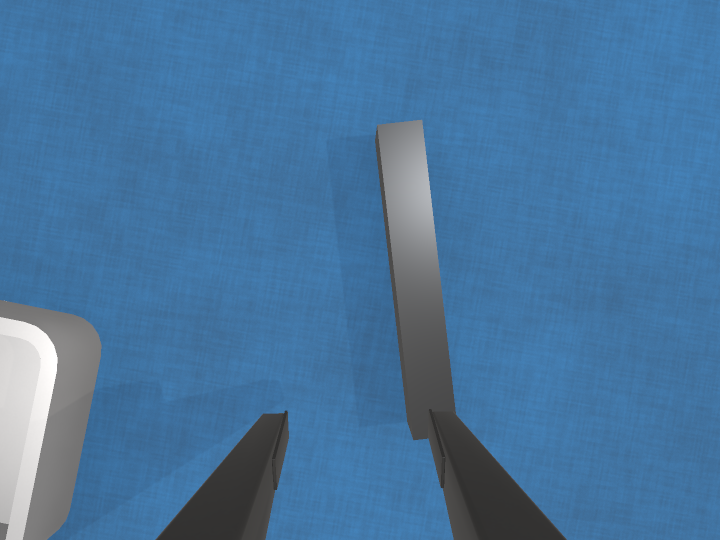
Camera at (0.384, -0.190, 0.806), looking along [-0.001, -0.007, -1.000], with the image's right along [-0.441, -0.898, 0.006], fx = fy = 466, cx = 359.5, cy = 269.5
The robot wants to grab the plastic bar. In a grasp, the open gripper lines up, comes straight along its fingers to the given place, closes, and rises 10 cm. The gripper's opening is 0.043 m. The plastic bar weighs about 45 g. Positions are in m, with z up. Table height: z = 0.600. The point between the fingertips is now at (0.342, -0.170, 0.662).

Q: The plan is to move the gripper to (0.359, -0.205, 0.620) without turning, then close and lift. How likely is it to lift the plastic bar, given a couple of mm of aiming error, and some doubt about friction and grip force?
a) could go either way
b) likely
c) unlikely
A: b

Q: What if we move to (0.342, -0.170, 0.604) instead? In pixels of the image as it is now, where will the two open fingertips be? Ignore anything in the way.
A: (308, 380) and (407, 379)

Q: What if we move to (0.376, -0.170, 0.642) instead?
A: (254, 318) and (377, 317)

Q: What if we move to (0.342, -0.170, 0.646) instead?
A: (295, 408) and (420, 407)

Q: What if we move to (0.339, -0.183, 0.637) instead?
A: (334, 391) and (452, 390)

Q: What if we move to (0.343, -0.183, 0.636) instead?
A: (330, 380) and (448, 379)

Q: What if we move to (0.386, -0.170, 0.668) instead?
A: (218, 294) and (364, 292)

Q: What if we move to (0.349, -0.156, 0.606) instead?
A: (271, 380) and (372, 379)

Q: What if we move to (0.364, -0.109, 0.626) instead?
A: (134, 411) and (246, 409)
